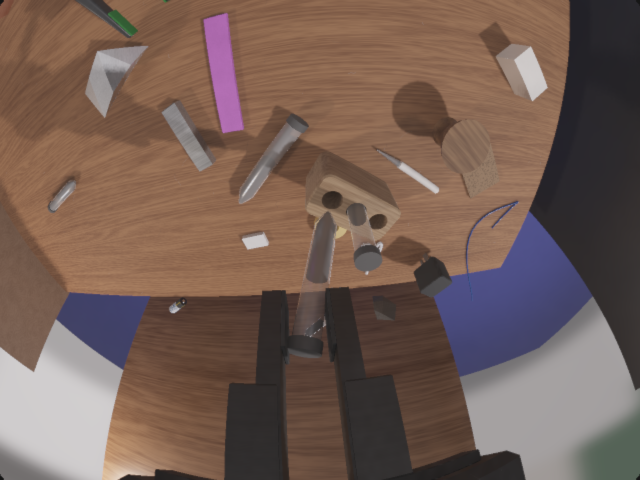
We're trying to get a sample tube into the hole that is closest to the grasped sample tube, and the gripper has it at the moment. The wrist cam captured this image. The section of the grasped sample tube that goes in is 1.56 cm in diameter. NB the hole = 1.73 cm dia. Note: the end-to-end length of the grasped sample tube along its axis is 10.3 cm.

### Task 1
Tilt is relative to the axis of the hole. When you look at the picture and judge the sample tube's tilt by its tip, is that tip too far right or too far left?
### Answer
The tip is too far right.
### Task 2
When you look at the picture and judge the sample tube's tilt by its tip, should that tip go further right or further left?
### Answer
The tip should go further left.
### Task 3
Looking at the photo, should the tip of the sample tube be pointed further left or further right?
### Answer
It should be pointed further left.
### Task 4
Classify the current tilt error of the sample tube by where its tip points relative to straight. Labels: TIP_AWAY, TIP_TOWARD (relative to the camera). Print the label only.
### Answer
TIP_TOWARD
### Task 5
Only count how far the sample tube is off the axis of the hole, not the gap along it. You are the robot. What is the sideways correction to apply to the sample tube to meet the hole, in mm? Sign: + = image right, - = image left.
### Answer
+4.4 mm
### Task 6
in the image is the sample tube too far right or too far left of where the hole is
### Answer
too far left
